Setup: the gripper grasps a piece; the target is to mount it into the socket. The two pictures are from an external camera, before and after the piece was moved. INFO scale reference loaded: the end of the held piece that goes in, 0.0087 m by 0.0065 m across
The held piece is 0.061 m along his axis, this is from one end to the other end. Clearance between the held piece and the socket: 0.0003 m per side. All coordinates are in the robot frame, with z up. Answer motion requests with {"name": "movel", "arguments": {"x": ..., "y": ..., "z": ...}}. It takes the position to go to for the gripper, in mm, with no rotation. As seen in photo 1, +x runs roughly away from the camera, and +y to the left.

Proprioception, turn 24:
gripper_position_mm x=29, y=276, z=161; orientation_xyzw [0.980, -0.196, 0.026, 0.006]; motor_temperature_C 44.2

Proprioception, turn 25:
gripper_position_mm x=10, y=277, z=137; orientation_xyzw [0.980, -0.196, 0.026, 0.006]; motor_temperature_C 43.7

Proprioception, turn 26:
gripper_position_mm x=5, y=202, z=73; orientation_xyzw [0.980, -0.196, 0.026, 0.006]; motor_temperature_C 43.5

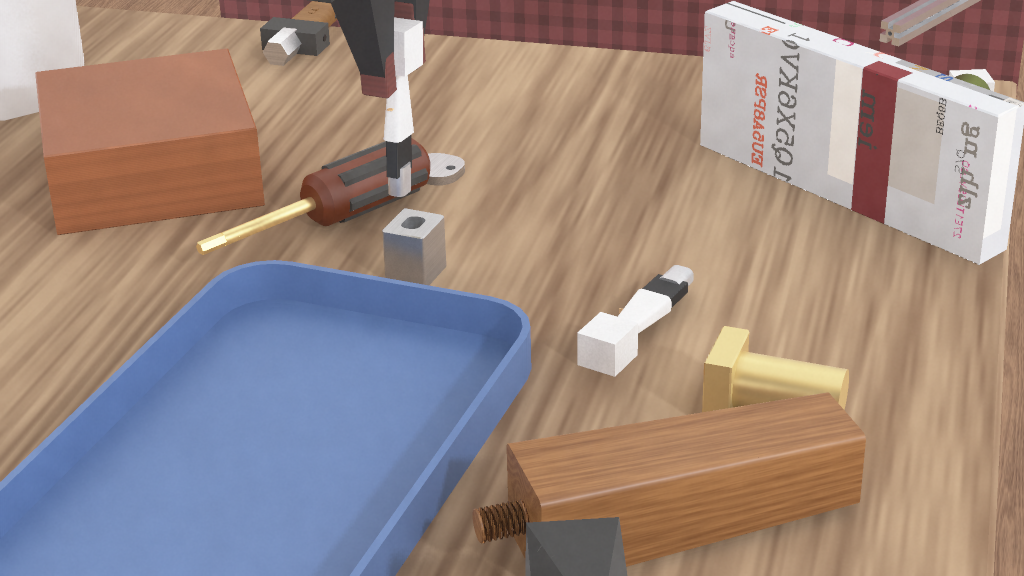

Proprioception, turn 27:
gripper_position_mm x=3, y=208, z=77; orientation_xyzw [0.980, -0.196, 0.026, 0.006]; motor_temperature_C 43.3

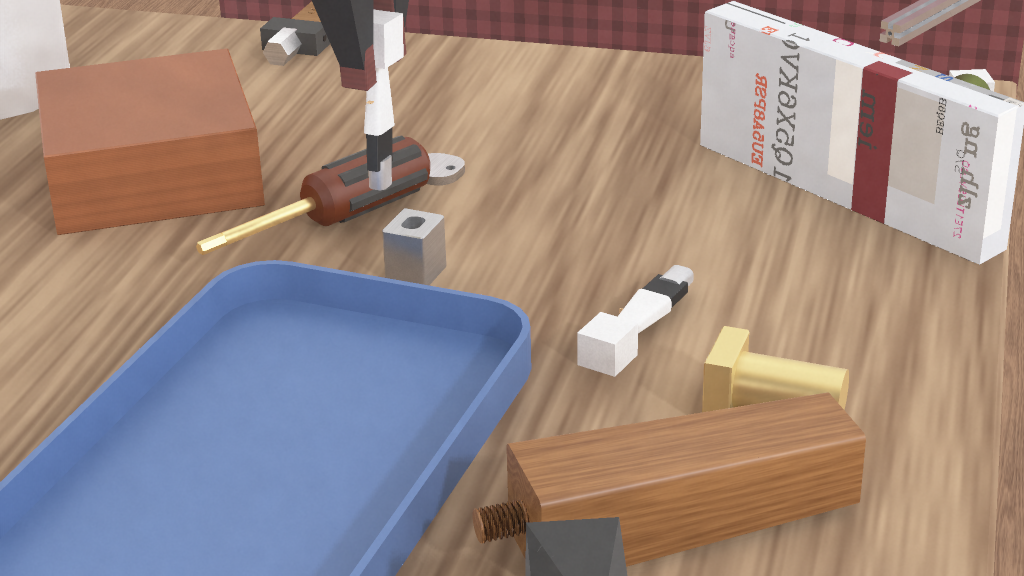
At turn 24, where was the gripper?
x=29, y=276, z=161
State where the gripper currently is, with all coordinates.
x=3, y=208, z=77
